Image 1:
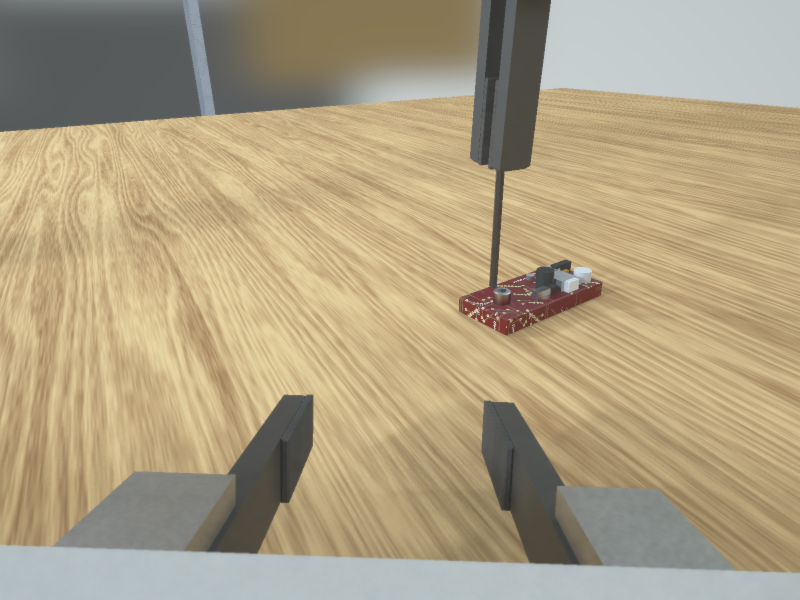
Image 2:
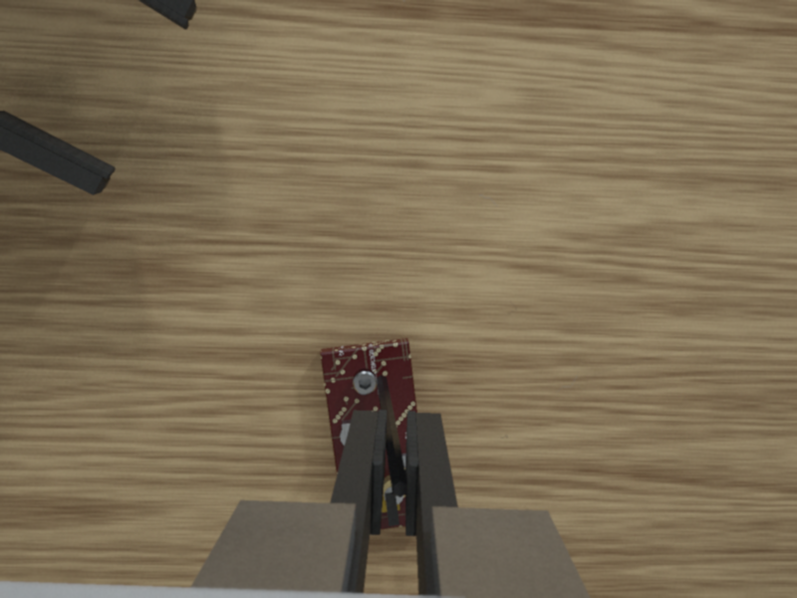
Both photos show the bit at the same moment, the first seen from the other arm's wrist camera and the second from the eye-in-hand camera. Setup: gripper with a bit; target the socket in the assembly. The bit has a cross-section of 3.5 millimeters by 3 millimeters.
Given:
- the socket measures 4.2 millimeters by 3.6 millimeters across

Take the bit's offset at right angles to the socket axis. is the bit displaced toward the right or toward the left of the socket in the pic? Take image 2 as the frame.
toward the right
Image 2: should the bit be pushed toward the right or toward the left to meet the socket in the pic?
toward the left
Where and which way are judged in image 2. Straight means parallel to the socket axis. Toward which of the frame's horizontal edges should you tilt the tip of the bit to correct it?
Toward the bottom edge
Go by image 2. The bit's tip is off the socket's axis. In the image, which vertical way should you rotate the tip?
Down
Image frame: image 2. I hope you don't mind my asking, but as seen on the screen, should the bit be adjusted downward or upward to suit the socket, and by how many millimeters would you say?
Downward, 1 mm
